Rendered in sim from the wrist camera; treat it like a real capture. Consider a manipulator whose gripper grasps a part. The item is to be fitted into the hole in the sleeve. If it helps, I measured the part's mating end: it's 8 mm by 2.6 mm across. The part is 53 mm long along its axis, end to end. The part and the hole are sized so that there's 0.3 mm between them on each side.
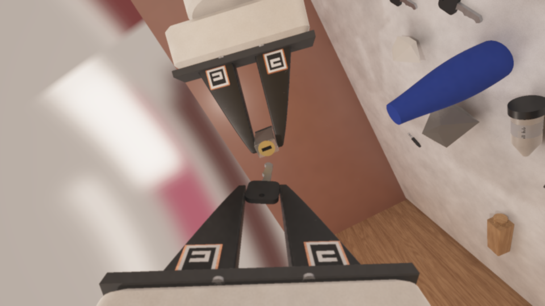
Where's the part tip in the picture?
[268, 163]
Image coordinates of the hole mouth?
[266, 148]
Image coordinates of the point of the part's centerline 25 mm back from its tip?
[265, 179]
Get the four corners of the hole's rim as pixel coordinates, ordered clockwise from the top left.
[261, 148], [270, 145], [272, 148], [262, 151]
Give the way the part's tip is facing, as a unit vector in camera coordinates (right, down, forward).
[0.08, -0.43, 0.90]
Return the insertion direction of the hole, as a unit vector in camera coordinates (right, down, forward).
[-0.06, -0.40, 0.91]
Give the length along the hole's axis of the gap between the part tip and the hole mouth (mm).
0.4
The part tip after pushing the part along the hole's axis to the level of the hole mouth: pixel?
[268, 163]
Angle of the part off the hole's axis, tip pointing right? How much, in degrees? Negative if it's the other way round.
8
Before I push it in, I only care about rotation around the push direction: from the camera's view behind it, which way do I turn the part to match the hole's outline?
Counterclockwise
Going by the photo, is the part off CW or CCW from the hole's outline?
It's off 22° CW.
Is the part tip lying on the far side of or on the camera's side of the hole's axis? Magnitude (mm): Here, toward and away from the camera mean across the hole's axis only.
14.0 mm to the far side
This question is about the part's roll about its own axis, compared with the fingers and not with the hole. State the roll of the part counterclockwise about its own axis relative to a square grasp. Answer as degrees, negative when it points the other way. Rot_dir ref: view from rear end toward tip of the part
0
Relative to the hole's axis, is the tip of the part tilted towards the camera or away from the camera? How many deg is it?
1° towards
